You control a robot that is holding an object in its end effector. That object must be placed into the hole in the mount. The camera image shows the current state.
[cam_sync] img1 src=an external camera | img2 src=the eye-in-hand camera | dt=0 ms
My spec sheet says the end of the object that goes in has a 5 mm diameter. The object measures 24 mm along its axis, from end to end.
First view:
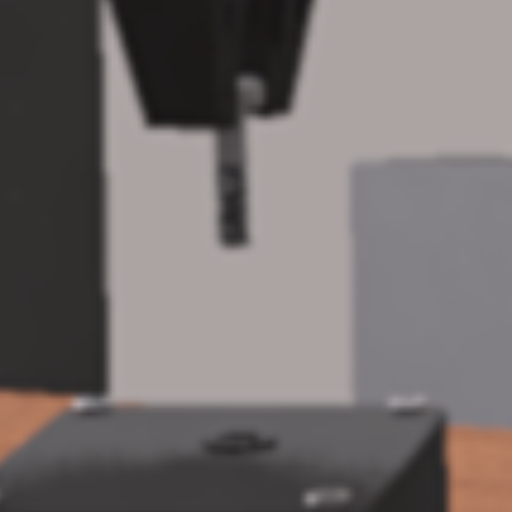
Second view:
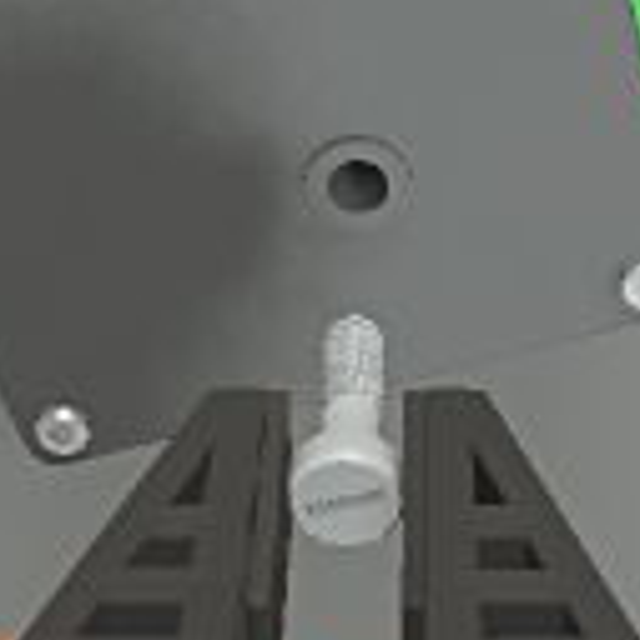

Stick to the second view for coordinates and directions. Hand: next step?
It's lined up and straight, so guide it straight in.
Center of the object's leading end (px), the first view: [233, 245]
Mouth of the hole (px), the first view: [239, 437]
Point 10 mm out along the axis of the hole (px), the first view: [237, 369]
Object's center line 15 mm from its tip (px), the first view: [230, 142]
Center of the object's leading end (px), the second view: [354, 338]
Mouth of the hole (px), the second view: [357, 187]
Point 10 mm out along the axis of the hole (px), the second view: [355, 236]
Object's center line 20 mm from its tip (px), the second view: [347, 474]
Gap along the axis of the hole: 28.2 mm
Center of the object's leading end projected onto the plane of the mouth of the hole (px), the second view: [361, 186]
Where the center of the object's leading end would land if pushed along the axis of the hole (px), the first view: [240, 436]
